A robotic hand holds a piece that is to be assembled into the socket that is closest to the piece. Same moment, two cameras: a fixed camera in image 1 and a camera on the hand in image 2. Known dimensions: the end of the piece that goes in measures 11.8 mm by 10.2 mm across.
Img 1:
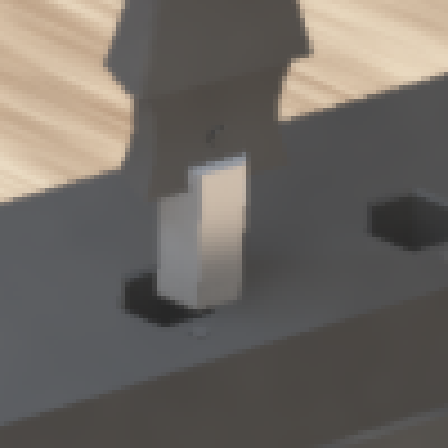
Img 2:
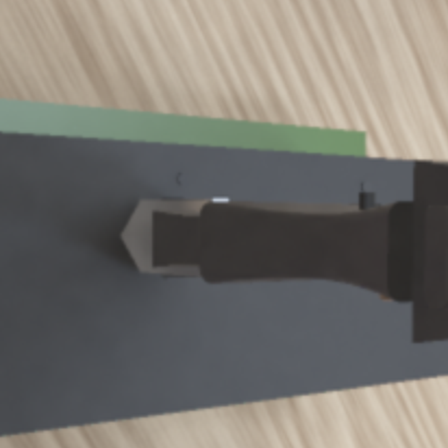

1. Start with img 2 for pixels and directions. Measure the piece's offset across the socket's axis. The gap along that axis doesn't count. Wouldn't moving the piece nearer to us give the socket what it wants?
No
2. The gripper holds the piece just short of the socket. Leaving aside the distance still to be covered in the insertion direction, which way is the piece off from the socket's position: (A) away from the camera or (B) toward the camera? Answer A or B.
B
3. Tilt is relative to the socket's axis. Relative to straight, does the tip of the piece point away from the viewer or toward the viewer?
away
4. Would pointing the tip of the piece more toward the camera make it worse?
No
